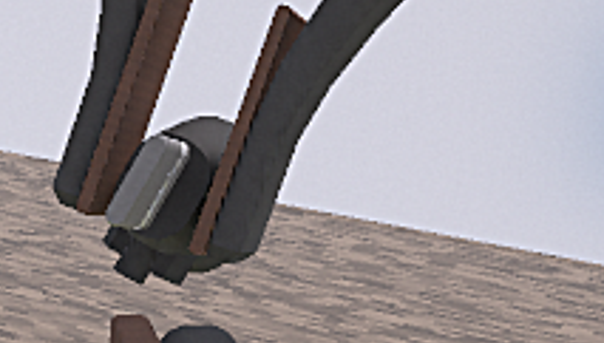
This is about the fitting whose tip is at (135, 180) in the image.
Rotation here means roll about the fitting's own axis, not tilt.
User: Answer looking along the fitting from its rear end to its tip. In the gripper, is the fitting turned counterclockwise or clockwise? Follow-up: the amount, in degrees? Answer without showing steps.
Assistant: counterclockwise, 11°
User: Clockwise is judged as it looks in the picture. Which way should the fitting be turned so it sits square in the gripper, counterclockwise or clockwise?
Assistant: counterclockwise
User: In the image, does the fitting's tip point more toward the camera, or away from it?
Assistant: toward
